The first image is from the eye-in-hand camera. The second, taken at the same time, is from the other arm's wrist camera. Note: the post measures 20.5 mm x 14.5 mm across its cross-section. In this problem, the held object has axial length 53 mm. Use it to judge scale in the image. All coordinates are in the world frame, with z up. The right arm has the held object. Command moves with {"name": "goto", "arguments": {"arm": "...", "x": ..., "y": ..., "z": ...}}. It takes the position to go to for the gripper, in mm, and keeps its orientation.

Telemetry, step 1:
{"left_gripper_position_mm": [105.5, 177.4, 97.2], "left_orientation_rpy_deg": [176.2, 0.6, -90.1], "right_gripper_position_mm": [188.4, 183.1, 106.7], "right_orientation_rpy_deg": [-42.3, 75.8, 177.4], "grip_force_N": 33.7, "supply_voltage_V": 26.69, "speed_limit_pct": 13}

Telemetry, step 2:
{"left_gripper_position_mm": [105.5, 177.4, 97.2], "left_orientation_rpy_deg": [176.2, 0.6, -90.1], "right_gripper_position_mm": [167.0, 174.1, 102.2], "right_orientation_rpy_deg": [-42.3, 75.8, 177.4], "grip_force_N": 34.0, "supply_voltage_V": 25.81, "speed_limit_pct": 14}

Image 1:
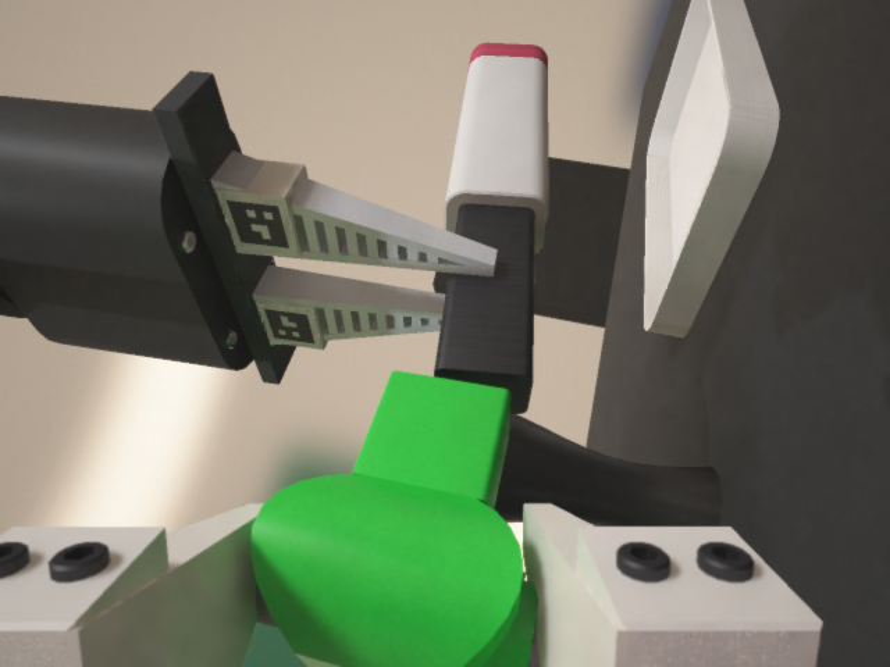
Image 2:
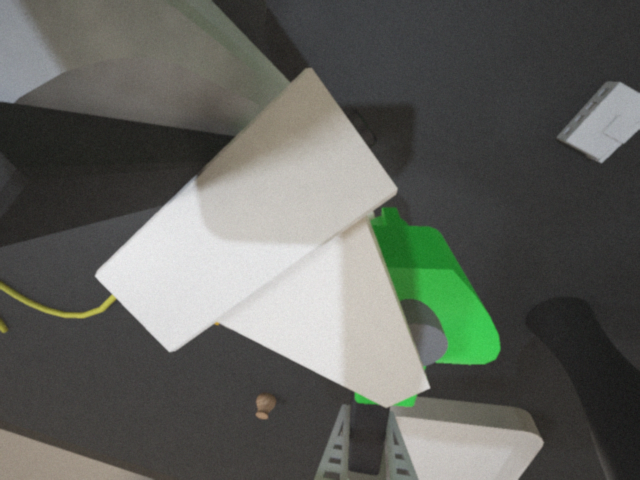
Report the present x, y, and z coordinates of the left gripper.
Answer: [105.5, 177.4, 97.2]

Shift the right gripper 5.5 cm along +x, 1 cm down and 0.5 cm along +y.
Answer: {"name": "goto", "arguments": {"arm": "right", "x": 222.0, "y": 179.1, "z": 92.2}}
